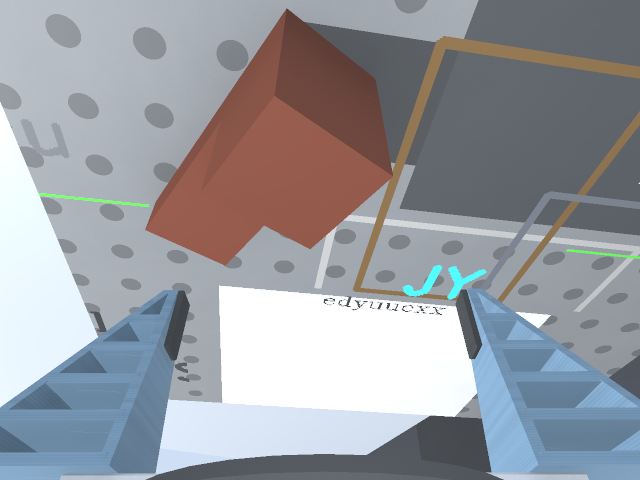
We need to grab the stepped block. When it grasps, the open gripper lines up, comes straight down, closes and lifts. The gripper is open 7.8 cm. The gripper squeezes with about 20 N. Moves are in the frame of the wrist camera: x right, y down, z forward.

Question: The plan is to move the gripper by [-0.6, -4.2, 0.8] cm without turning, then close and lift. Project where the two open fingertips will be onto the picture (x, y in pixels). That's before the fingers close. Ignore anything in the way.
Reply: [175, 158] and [429, 157]

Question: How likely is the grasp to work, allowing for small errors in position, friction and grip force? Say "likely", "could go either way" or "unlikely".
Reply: likely

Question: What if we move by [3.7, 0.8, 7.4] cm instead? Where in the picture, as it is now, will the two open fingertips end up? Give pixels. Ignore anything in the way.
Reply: [316, 293] and [487, 293]

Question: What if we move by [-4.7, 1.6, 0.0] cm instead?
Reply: [24, 352] and [293, 351]

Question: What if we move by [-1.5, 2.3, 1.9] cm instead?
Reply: [160, 358] and [394, 357]

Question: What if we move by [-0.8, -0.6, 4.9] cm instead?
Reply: [204, 267] and [398, 266]

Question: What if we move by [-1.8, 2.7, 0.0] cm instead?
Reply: [125, 391] and [394, 390]

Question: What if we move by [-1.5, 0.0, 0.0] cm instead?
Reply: [136, 297] and [406, 296]

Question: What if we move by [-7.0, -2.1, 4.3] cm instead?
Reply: [40, 228] and [242, 227]

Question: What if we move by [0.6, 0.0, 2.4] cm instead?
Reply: [225, 288] and [453, 287]
